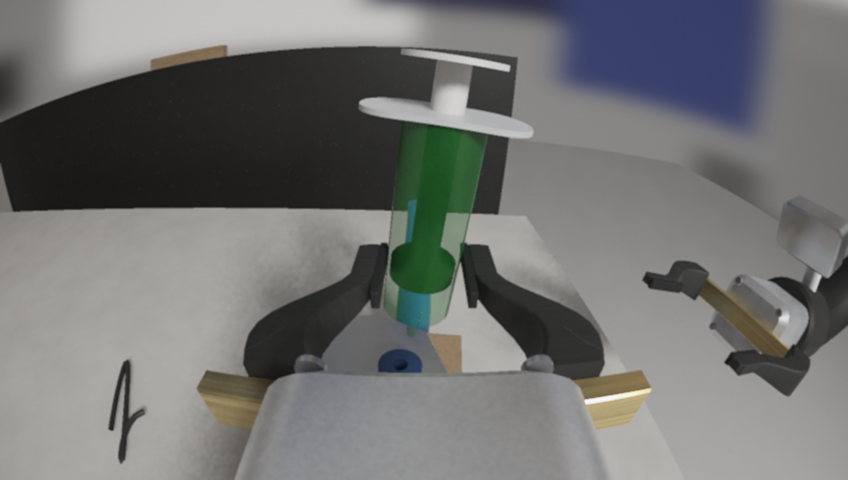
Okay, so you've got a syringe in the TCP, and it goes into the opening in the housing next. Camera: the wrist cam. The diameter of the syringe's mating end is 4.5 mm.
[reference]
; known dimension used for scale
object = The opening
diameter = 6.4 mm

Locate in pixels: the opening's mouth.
[400, 364]

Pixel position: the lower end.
[411, 333]

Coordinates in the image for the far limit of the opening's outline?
[400, 359]

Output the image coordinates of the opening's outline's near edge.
[399, 370]

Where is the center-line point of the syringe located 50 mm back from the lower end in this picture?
[431, 212]

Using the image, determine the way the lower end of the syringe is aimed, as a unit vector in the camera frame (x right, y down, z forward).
[-0.13, 0.85, 0.50]

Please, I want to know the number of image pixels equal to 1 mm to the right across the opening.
2.5

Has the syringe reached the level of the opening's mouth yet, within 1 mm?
No

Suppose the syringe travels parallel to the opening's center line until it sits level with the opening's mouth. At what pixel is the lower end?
[409, 366]

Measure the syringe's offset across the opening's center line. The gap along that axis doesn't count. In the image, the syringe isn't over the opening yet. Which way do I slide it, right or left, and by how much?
Left, 4.0 mm

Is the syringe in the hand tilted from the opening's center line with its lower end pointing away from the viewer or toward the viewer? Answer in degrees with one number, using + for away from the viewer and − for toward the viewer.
3

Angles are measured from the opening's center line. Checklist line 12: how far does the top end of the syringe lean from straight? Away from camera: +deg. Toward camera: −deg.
-3°

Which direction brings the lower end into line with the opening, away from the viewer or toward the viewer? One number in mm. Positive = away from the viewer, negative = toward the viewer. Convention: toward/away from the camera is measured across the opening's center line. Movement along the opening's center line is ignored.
0.7

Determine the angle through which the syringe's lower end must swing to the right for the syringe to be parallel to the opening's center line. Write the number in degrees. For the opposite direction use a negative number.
4

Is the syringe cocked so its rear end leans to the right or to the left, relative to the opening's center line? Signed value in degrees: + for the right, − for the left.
4
